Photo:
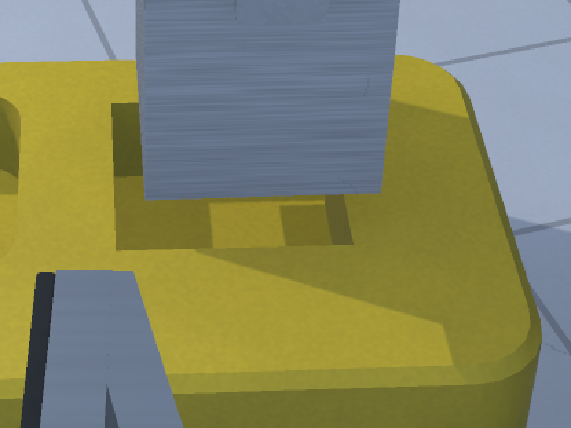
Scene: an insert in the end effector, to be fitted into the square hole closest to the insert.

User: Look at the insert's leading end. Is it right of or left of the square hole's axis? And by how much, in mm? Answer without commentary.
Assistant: right, 3 mm

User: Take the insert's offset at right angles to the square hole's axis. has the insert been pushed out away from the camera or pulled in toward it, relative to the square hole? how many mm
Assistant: pushed out away from the camera, 2 mm

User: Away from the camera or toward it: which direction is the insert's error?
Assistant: Away from the camera.

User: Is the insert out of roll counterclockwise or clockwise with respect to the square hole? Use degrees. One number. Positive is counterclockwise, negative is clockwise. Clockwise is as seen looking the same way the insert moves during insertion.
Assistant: 0

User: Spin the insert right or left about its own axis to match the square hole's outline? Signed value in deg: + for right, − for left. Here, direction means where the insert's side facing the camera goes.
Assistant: 0

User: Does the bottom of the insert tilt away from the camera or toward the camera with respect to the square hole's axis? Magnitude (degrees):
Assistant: 0 degrees

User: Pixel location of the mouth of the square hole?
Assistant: x=226, y=170

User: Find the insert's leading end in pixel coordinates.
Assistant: x=251, y=122

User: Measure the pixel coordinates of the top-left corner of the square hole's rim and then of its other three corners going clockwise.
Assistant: x=111, y=103, x=324, y=98, x=353, y=244, x=115, y=250

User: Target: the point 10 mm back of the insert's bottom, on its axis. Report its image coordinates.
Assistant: x=254, y=58

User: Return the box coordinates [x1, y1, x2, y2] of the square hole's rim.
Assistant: [111, 98, 353, 250]

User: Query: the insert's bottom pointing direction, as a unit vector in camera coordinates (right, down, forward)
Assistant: [-0.01, 0.84, 0.54]

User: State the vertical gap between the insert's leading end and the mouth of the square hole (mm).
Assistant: 6 mm

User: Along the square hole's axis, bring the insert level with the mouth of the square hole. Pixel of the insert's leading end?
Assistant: x=250, y=158

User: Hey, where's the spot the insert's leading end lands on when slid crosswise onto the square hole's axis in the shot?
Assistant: x=227, y=133

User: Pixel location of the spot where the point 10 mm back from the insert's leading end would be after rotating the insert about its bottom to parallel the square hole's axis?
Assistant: x=254, y=58
